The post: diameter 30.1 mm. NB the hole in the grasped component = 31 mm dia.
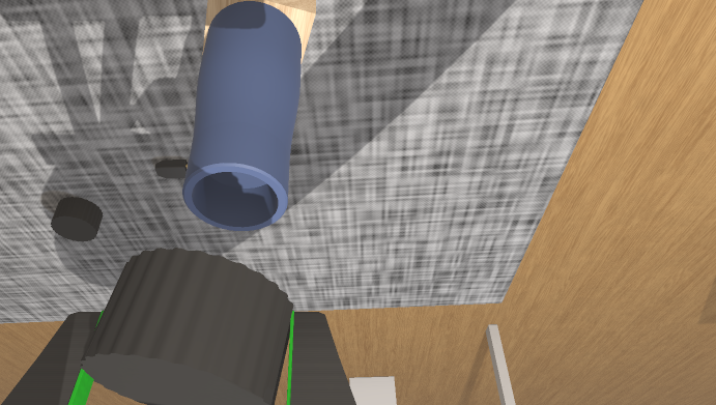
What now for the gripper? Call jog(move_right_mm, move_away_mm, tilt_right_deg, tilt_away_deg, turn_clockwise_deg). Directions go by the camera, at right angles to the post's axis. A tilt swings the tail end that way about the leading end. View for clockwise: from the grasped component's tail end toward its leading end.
jog(2.8, 21.7, 10, -3, 0)
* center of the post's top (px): (235, 201)
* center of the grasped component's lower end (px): (210, 296)
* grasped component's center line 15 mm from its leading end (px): (186, 367)
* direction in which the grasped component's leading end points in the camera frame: [0.17, -0.82, 0.55]
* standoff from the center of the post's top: 43.3 mm
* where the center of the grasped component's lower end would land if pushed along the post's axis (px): (232, 145)
